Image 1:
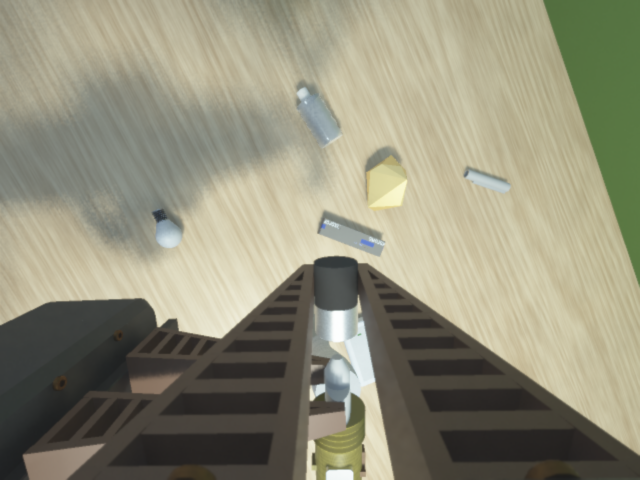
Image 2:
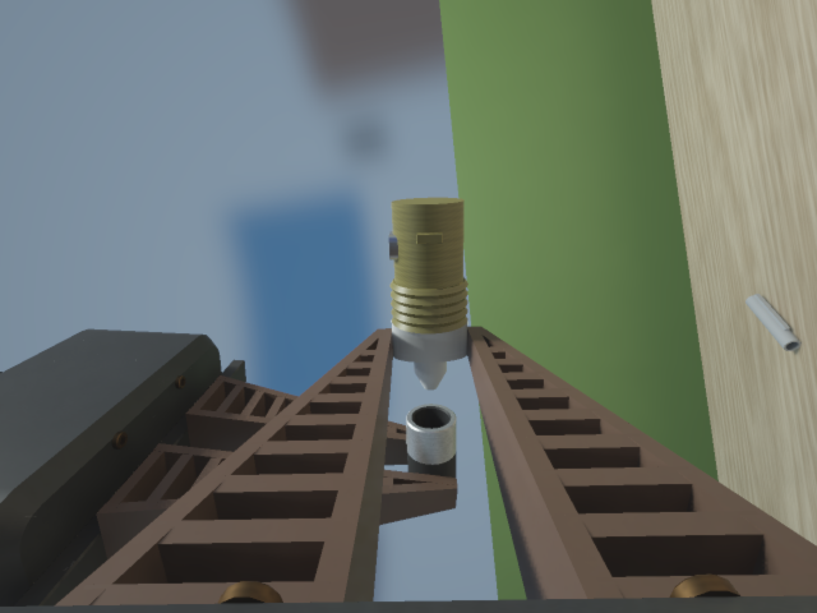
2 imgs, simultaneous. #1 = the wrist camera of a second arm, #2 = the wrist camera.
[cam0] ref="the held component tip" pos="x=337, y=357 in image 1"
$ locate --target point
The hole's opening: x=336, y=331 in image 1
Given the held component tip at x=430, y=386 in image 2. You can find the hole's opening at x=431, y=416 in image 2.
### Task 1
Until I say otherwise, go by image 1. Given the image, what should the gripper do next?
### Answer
It's lined up and straight, so guide it straight in.
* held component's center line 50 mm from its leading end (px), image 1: x=338, y=461
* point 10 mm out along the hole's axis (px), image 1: x=336, y=354
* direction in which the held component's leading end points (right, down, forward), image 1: [-0.02, -0.98, -0.21]
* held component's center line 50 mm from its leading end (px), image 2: x=428, y=230
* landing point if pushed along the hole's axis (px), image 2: x=431, y=416
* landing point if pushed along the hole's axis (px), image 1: x=336, y=331
